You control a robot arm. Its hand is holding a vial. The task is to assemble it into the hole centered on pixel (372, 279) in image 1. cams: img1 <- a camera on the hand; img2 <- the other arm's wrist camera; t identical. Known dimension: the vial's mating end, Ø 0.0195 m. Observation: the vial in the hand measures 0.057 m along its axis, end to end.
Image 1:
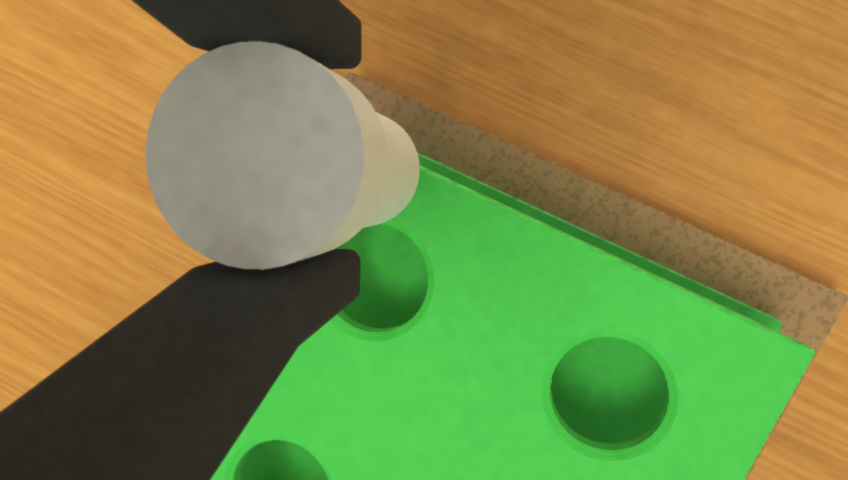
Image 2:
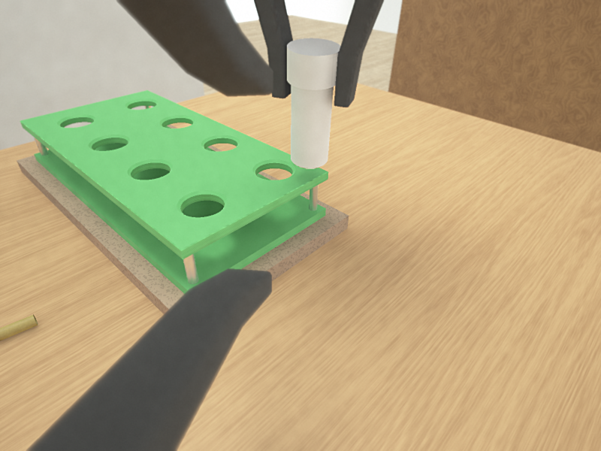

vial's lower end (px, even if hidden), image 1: [364, 169]
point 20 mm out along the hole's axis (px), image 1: [339, 296]
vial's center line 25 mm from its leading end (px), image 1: [329, 165]
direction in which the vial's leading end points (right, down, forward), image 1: [0.14, -0.07, 0.99]
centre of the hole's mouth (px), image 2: [274, 169]
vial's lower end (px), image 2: [309, 159]
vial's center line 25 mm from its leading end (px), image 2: [311, 115]
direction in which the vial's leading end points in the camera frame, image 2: [-0.02, 0.75, 0.67]
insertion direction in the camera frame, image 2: [-0.02, 0.80, 0.60]
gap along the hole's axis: 10.9 mm
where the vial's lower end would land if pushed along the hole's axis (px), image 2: [308, 177]
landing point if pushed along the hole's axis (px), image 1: [381, 169]
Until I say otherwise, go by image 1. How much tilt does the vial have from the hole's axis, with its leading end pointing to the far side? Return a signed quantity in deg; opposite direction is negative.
5
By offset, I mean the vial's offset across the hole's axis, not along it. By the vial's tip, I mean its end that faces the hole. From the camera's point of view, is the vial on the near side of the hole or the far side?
The near side.
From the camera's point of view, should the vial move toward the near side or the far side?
Toward the far side.
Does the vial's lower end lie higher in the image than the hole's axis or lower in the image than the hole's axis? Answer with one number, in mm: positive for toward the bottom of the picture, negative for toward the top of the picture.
-19.5
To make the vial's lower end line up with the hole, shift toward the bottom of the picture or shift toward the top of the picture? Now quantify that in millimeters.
19.5 mm down
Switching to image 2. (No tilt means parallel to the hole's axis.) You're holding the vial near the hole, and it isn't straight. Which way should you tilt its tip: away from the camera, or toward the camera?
toward
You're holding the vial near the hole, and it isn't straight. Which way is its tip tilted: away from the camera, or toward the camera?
away
